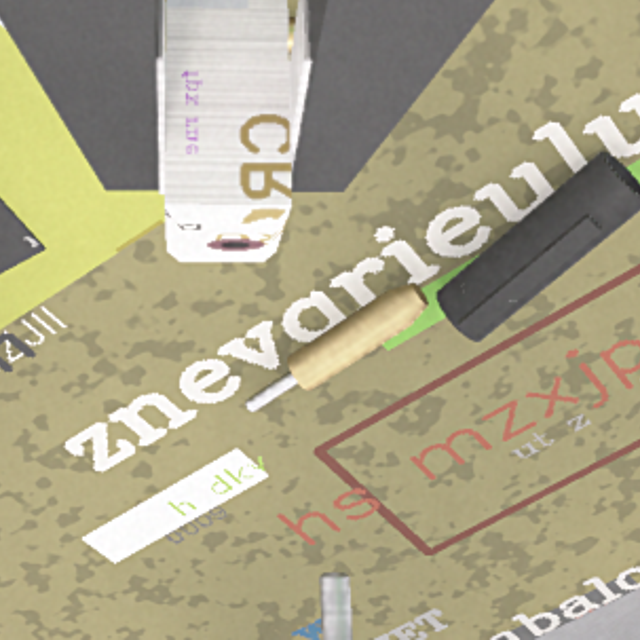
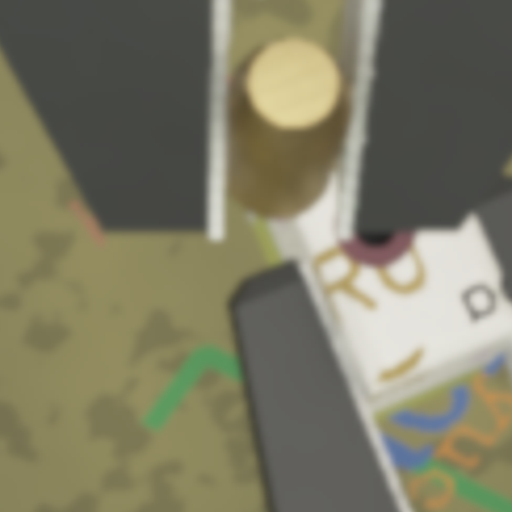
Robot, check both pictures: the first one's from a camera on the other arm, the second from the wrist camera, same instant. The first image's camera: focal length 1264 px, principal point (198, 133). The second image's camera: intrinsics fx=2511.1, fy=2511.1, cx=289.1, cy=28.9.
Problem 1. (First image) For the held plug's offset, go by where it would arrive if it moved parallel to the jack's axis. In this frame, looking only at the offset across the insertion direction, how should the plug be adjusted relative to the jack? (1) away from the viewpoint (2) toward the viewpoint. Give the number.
2

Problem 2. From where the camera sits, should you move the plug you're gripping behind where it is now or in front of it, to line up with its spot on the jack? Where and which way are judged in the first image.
In front
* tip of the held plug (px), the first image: (334, 572)
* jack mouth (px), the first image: (235, 244)
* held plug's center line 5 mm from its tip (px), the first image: (336, 612)
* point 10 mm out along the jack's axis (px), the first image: (236, 314)
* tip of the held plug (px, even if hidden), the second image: (271, 198)
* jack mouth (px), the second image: (375, 227)
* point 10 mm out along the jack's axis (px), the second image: (382, 209)
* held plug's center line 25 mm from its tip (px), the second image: (280, 150)
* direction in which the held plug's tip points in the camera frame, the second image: [-0.03, 0.20, 0.98]
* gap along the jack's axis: 44.2 mm
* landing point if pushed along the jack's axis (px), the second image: (258, 276)
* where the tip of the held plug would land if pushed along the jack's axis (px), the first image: (324, 245)

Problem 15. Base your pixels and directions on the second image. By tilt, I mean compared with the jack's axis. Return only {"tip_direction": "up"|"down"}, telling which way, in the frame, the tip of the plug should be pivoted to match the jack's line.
{"tip_direction": "down"}

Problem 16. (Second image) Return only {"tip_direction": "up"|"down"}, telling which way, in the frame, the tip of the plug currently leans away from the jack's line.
{"tip_direction": "up"}
